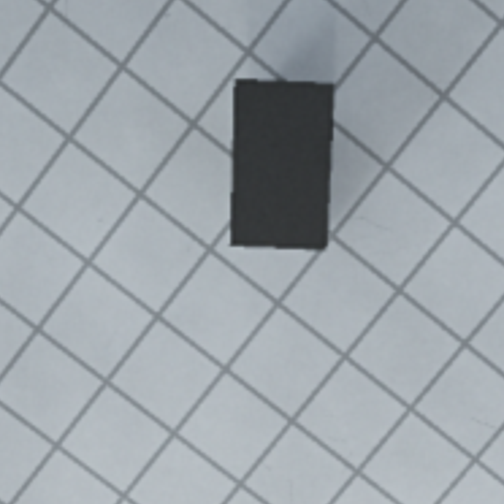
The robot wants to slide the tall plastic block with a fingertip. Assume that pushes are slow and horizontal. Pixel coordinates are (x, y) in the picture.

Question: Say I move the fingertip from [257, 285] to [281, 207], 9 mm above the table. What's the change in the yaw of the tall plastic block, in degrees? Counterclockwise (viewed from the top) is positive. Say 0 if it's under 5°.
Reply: 0
